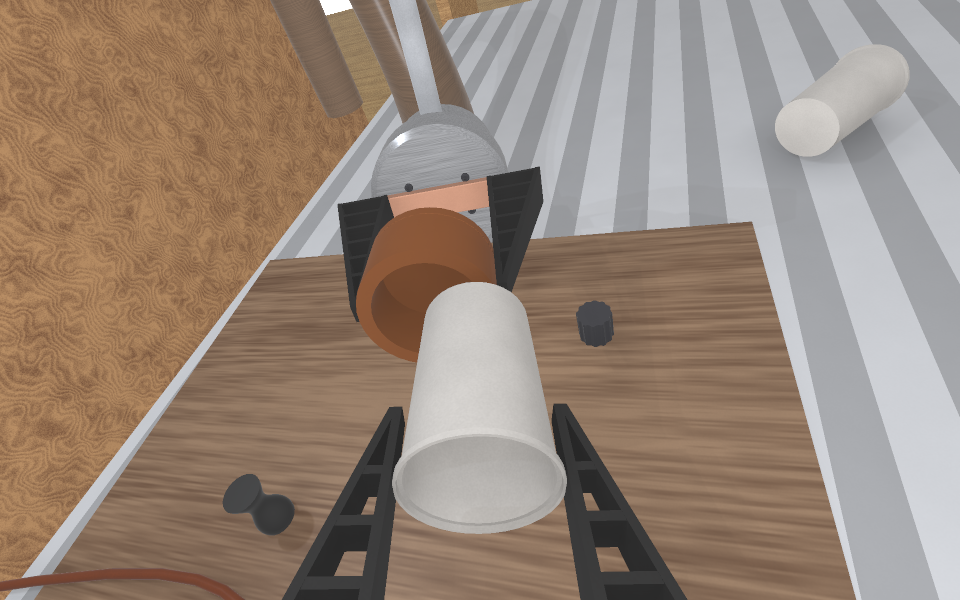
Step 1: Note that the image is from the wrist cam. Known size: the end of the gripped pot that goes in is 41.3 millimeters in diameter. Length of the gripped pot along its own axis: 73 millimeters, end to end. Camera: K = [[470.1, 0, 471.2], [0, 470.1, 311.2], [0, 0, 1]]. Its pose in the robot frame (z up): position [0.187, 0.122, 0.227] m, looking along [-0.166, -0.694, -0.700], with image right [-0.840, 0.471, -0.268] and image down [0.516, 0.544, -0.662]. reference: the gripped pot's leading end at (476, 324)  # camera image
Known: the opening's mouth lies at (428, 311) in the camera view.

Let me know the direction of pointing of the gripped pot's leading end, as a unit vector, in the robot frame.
[-0.44, -0.88, -0.16]

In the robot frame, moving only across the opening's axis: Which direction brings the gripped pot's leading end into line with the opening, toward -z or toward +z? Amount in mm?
+z, 6.2 mm

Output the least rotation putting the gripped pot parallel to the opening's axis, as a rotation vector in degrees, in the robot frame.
[0, 0, 0]

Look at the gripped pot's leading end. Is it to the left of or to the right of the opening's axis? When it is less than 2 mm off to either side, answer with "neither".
right

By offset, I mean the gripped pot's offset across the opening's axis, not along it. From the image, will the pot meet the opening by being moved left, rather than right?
Yes
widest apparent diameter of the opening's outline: 114 px
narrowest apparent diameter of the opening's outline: 90 px
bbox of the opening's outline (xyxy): [371, 263, 484, 353]
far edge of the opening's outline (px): (428, 353)
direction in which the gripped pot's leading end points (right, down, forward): [-0.01, -0.61, 0.80]
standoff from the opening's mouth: 7.5 mm
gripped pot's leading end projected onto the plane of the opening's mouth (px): (475, 313)
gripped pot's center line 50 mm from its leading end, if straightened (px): (478, 424)
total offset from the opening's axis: 19.6 mm
